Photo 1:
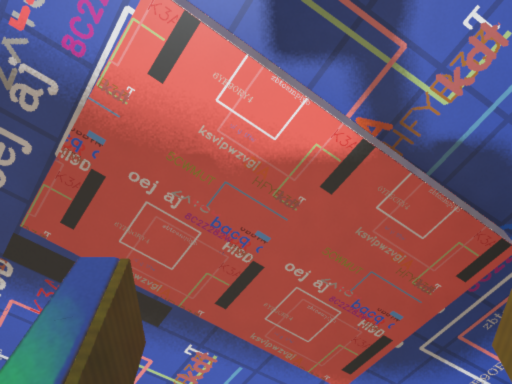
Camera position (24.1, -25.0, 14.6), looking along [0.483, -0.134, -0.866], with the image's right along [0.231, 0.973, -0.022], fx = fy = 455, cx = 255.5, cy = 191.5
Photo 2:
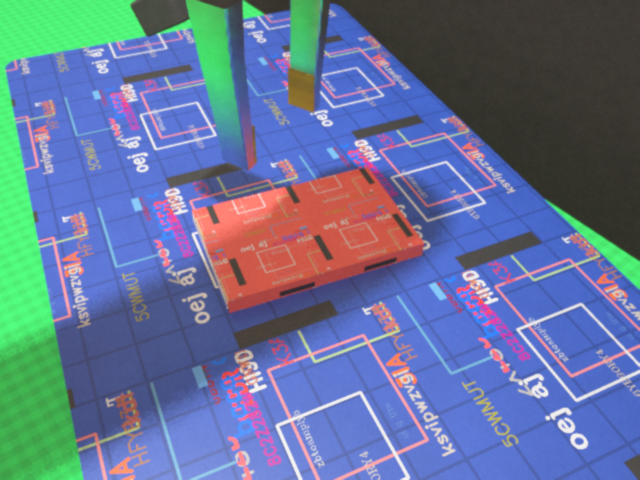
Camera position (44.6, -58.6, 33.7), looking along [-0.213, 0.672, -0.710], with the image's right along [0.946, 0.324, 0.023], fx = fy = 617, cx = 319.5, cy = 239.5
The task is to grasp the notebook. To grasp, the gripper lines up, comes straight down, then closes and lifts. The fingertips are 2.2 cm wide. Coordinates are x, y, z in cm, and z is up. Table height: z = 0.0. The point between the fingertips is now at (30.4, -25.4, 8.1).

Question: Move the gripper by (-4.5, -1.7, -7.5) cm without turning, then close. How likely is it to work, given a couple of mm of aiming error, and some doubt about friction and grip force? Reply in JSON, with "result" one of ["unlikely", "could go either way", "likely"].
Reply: {"result": "unlikely"}

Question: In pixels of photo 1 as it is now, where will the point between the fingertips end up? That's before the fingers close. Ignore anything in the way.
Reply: (211, 17)

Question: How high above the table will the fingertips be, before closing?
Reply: 0.6 cm

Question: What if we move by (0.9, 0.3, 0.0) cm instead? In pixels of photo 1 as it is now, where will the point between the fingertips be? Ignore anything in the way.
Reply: (343, 334)

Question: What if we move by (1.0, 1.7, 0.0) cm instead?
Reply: (413, 325)

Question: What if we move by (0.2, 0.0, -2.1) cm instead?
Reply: (312, 246)

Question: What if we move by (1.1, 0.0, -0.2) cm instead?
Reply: (327, 333)

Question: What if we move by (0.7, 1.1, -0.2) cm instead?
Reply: (377, 311)

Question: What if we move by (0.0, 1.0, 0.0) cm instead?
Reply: (374, 294)

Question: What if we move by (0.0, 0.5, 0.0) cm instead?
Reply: (346, 298)

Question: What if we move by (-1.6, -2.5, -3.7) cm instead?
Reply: (197, 167)
